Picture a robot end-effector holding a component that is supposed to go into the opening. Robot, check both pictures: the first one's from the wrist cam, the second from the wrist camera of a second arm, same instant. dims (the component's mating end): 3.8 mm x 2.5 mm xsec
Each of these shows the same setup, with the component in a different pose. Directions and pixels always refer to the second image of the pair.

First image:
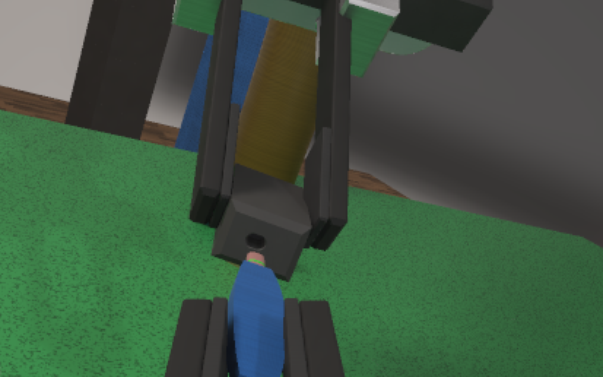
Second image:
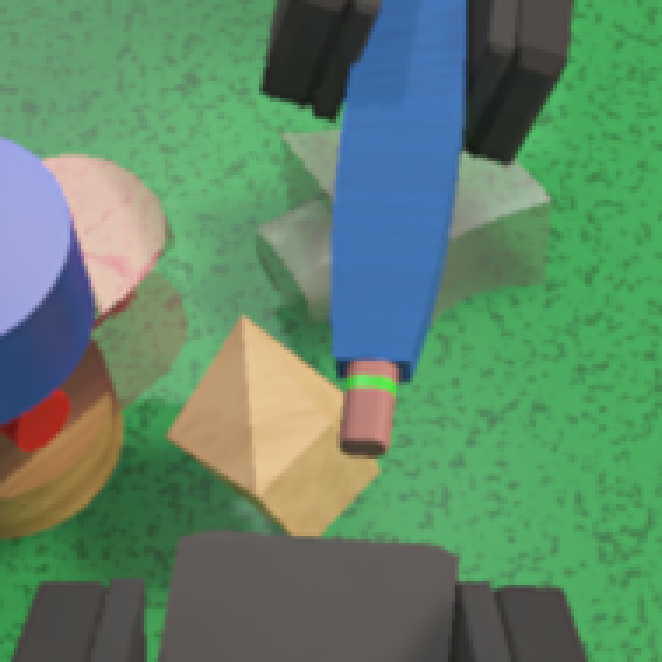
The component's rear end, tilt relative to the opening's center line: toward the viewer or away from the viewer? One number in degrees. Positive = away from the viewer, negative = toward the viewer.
0
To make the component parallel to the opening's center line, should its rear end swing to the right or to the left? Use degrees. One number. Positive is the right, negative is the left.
0
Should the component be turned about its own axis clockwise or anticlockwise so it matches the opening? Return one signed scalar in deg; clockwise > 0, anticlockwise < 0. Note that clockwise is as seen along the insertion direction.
0
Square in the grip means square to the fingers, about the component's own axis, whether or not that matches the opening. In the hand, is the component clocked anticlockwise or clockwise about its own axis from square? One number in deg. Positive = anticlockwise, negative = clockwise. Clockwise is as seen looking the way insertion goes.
-20
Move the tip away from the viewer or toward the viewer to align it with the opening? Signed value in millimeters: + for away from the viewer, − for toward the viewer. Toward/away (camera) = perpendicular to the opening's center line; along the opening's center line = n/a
0
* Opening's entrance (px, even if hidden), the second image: (346, 574)

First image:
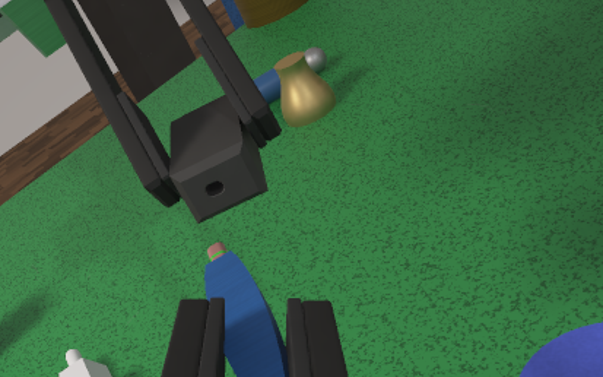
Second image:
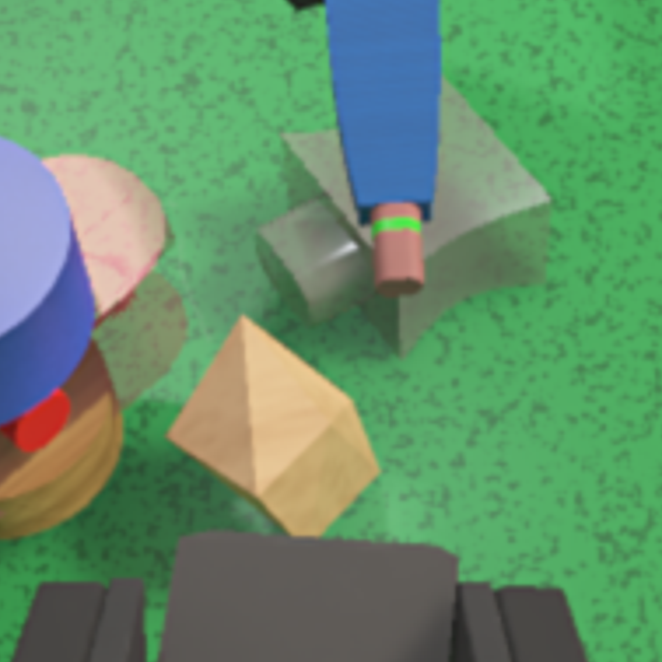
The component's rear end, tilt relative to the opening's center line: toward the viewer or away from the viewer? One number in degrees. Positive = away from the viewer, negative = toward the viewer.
-3
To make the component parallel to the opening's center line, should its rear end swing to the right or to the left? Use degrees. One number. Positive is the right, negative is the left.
9
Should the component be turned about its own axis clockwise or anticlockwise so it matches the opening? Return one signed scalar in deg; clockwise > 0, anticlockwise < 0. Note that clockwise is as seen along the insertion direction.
2
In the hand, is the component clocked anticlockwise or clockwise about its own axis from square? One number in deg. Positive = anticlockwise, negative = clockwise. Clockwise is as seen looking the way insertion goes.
29
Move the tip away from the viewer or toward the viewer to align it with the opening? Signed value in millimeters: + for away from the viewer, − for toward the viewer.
0
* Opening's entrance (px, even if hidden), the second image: (346, 574)

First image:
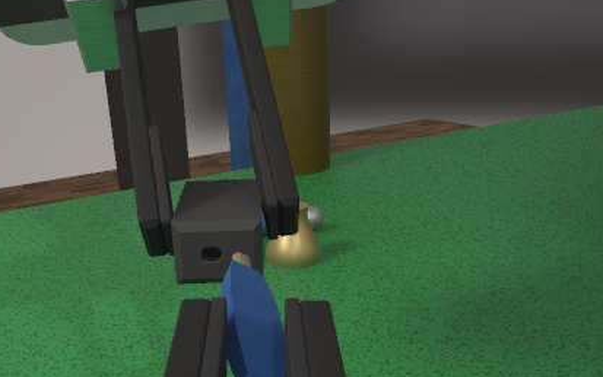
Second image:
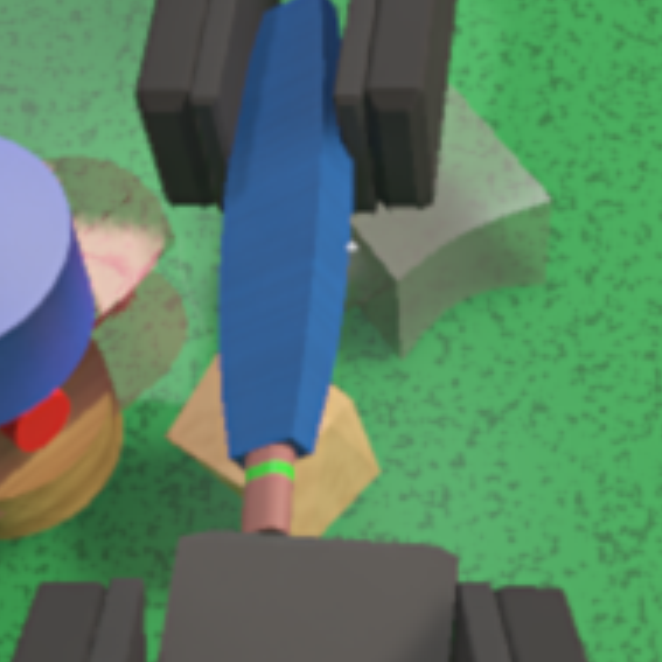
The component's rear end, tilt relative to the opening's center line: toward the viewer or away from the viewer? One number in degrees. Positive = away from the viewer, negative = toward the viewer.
1
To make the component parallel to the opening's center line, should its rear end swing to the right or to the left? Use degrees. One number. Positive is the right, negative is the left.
4
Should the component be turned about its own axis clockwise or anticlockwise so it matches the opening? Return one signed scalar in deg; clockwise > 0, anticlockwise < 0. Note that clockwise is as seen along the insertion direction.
-29
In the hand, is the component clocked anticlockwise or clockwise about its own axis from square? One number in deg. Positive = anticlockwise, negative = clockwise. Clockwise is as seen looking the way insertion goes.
-27
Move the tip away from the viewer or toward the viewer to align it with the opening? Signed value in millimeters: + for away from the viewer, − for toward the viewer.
-1
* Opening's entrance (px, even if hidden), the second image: (346, 574)

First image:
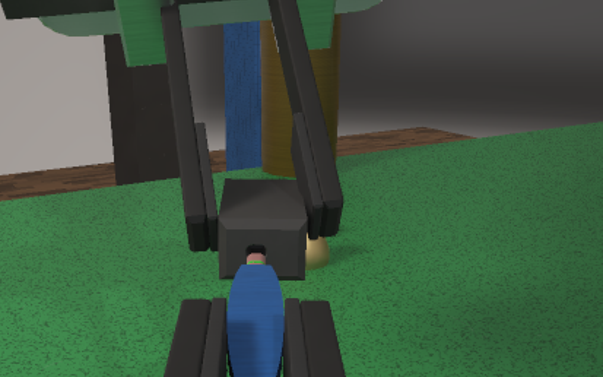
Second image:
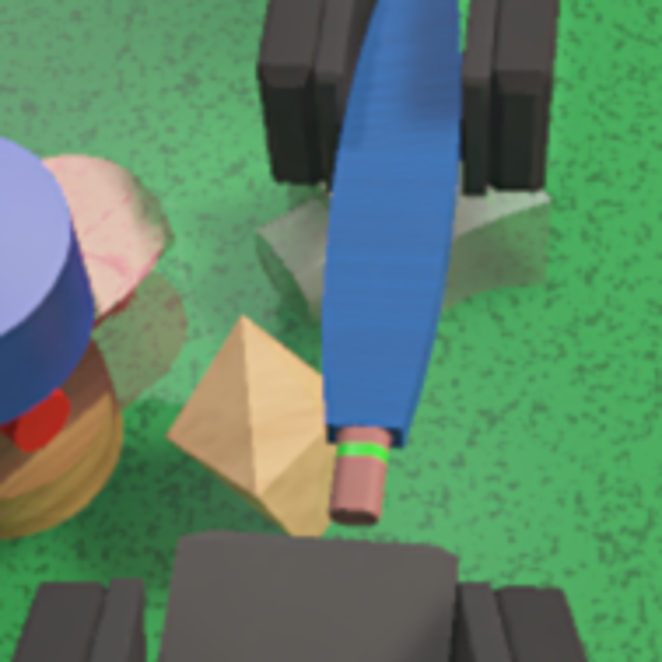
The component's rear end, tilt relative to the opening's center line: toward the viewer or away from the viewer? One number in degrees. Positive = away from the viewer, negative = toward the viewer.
0
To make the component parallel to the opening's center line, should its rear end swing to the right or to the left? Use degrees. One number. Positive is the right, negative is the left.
0
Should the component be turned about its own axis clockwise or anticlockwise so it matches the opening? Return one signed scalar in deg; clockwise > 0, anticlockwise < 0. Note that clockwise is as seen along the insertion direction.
0
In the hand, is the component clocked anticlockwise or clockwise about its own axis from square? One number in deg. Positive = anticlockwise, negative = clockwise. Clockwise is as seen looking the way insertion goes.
0
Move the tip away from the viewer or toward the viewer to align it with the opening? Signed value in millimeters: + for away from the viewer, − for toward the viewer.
0
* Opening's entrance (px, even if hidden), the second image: (346, 574)
